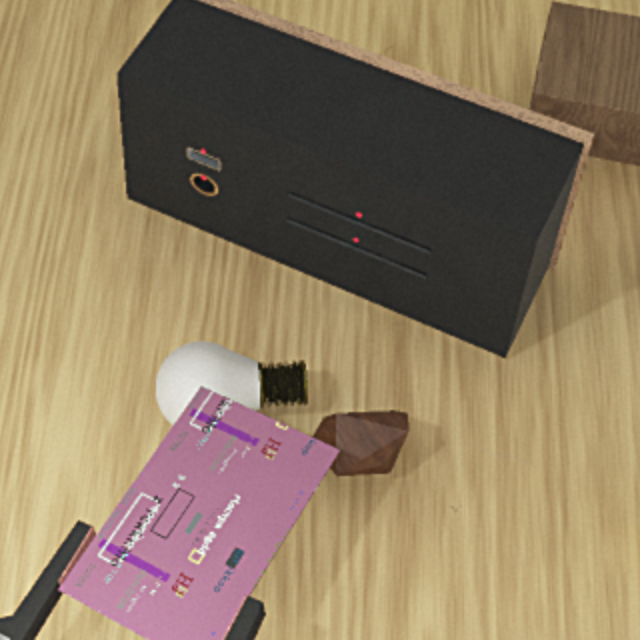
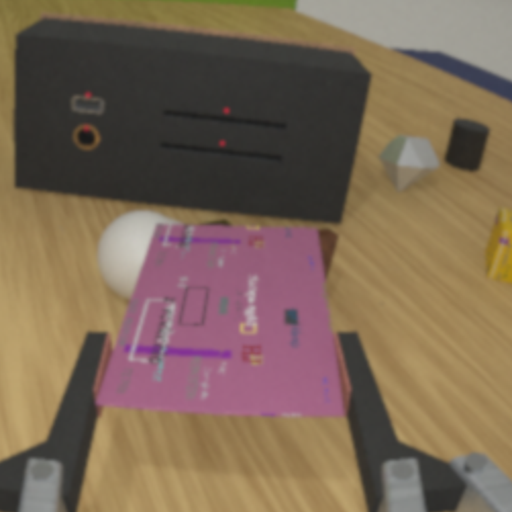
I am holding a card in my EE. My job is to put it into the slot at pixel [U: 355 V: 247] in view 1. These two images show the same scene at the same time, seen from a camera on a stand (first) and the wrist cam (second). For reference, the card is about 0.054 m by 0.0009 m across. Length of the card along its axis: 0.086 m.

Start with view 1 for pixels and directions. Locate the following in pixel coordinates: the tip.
(269, 417)
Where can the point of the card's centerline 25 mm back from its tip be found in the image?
(230, 475)
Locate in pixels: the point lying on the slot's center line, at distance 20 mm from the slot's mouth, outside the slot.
(332, 287)
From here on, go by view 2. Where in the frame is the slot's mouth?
(221, 152)
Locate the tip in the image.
(236, 227)
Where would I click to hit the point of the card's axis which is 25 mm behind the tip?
(232, 266)
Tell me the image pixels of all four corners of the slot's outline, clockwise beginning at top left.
(161, 143), (280, 156), (279, 161), (161, 148)
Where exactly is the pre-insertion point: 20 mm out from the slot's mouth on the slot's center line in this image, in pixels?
(221, 169)
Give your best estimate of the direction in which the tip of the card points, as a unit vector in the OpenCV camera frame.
[0.06, -0.34, 0.94]
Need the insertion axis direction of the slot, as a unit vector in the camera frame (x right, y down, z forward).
[0.00, -0.35, 0.94]
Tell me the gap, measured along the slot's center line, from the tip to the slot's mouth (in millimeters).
81
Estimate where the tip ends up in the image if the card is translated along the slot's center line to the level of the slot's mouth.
(232, 141)
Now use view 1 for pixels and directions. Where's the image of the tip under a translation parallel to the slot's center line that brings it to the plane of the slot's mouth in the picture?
(368, 242)
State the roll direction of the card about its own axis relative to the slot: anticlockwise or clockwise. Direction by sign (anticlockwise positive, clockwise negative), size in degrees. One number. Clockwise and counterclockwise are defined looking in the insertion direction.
7
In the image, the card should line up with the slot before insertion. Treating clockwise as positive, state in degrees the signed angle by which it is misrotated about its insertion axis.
-7°
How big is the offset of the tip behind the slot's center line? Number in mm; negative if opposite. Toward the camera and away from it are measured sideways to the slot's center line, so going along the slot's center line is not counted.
-7
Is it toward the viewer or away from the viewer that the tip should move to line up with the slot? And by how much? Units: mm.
7 mm away
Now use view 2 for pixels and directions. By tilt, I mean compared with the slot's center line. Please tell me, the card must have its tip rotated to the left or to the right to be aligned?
To the left.
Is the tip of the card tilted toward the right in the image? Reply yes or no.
yes
